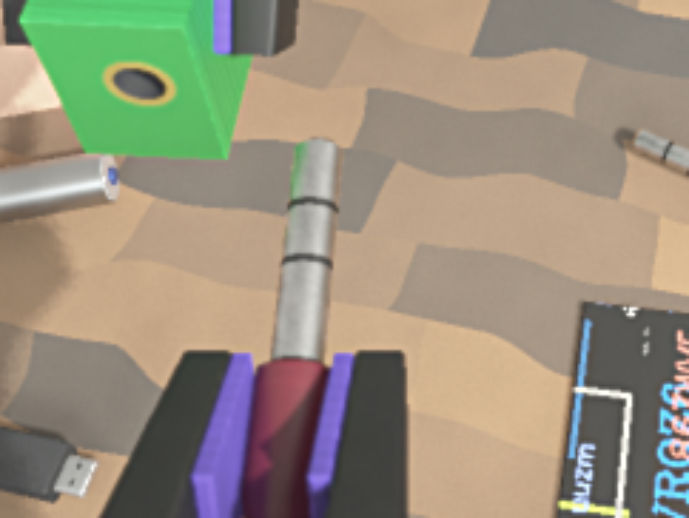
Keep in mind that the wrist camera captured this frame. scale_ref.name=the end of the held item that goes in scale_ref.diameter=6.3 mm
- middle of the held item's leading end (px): [319, 144]
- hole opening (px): [139, 84]
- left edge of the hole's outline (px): [112, 77]
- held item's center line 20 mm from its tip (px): [304, 290]
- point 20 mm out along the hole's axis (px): [96, 215]
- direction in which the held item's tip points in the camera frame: [0.00, -0.83, 0.55]
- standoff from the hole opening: 5 mm
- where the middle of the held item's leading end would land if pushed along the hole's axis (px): [325, 114]
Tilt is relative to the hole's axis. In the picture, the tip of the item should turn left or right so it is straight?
right
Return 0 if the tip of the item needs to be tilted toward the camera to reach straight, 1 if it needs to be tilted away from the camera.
1
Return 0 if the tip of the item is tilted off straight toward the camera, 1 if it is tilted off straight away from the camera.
0
